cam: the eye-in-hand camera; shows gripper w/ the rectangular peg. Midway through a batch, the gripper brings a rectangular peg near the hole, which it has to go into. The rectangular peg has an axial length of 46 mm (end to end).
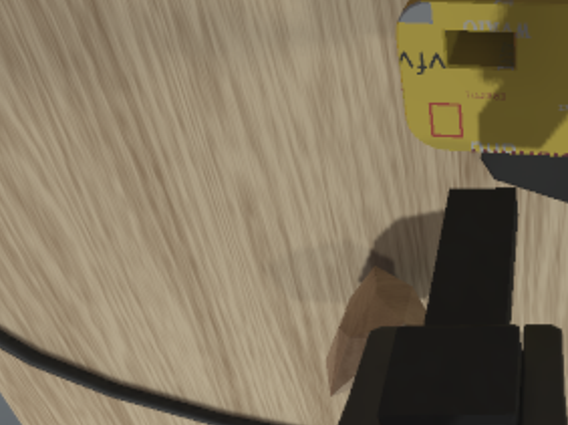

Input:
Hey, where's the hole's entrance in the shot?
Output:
(479, 50)
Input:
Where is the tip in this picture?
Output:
(484, 201)
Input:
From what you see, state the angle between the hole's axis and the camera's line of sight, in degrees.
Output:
33 degrees
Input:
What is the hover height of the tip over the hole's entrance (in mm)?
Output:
12.5 mm
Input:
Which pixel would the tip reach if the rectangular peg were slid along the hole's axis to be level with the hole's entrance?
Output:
(493, 159)
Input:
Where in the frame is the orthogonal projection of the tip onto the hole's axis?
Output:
(468, 86)
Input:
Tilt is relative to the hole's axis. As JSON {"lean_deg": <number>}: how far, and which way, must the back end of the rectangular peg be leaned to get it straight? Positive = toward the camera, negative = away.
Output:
{"lean_deg": 3}
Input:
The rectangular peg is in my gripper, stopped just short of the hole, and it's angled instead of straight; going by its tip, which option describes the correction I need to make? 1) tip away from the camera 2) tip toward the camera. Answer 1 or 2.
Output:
1
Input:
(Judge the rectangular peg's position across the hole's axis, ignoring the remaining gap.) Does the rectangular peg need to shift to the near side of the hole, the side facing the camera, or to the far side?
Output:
near
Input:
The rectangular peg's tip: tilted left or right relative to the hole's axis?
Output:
Left
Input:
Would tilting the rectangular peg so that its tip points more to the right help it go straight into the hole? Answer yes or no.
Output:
yes
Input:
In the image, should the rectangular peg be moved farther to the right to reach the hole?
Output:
No
